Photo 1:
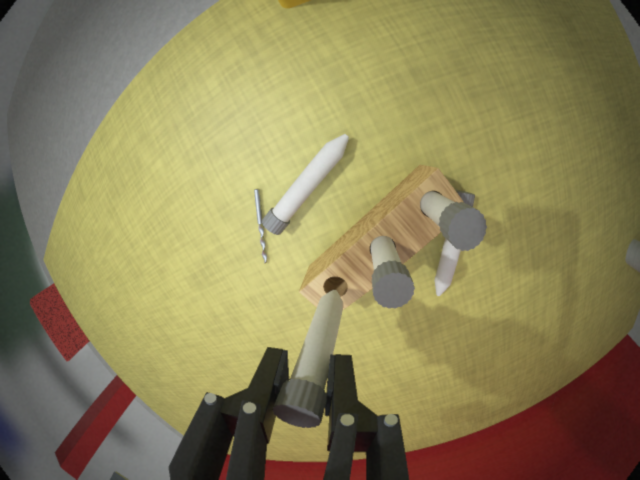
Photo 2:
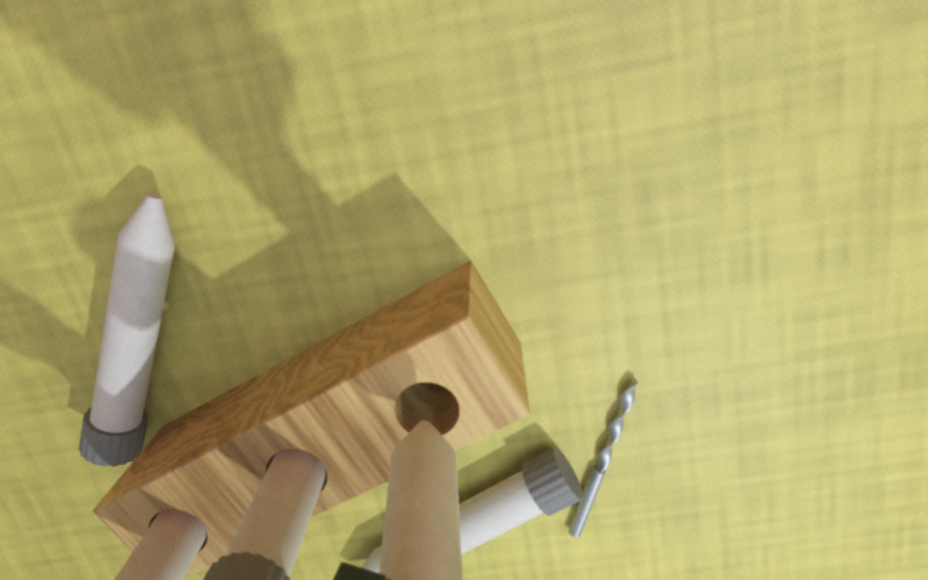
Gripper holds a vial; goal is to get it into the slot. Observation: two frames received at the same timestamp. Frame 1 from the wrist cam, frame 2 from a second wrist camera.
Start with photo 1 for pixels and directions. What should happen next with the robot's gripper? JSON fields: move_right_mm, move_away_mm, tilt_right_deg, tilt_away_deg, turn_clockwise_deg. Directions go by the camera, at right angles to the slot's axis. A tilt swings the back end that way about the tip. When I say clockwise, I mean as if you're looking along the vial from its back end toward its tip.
{"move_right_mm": 0.0, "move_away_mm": 0.4, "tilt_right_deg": 4, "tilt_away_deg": -1, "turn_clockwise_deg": 0}
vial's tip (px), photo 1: (334, 292)
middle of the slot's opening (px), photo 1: (335, 287)
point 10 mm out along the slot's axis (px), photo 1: (334, 294)
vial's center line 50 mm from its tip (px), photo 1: (319, 343)
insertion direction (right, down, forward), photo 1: [0.14, -0.36, 0.92]
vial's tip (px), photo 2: (424, 427)
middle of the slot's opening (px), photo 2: (427, 410)
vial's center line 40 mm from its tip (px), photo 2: (421, 541)
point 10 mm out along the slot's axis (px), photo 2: (424, 432)
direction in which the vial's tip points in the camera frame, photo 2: [-0.04, -0.37, 0.93]
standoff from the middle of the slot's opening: 7 mm
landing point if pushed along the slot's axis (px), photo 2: (426, 411)
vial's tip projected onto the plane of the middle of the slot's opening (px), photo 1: (335, 286)
